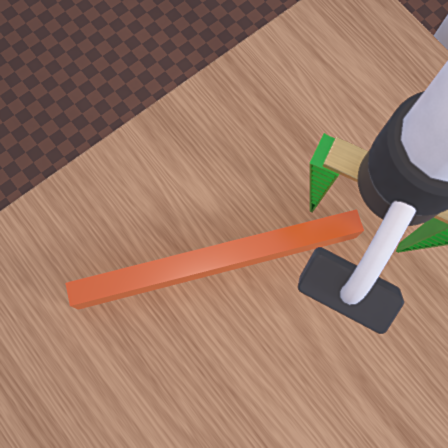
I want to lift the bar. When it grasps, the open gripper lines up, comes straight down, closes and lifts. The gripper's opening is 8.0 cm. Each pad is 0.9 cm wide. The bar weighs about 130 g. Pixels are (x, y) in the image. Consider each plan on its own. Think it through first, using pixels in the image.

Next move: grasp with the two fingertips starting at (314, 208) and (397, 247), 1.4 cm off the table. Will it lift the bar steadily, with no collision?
Way in: clear.
The fingers overlap it by 1.5 cm from their tips.
They meet a corner or a slope.
That's too steep for friction to hold.
Answer: No

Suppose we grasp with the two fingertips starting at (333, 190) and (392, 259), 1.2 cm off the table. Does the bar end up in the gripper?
Way in: clear.
The fingers overlap it by 1.7 cm from their tips.
They only catch its edge, so the first finger pushes it aside.
Answer: No.

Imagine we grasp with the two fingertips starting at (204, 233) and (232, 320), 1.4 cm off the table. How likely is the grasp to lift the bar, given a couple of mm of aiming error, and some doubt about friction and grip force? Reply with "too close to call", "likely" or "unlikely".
Way in: clear.
The fingers overlap it by 1.5 cm from their tips.
Width at the pads: 1.9 cm
Once gripped, the pads press on it head-on.
Weight: about 130 g
Center of mass: (217, 259), 0.4 cm horizontally from the middle of where it's gripped
The pads can hold that.
Answer: likely

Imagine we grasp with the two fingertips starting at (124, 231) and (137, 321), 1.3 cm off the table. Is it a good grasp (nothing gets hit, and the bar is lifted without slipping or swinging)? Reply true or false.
Way in: clear.
The fingers overlap it by 1.6 cm from their tips.
Width at the pads: 2.0 cm
Once gripped, the pads press on it head-on.
Weight: about 130 g
Center of mass: (217, 259), 7.6 cm horizontally from the middle of where it's gripped
The pads can hold that.
Answer: true

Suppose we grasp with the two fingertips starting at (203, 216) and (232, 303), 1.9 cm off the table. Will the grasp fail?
Way in: clear.
The fingers overlap it by 1.0 cm from their tips.
Width at the pads: 1.9 cm
Once gripped, the pads press on it head-on.
Weight: about 130 g
Center of mass: (217, 259), 0.1 cm horizontally from the middle of where it's gripped
The pads can hold that.
Answer: No.

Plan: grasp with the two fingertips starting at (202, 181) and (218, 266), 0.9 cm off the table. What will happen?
Way in: a finger hits the bar at (223, 261).
Answer: A finger hits the bar on the way in.

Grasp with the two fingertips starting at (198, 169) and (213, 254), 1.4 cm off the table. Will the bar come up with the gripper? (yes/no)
Way in: a finger hits the bar at (219, 249).
Answer: no
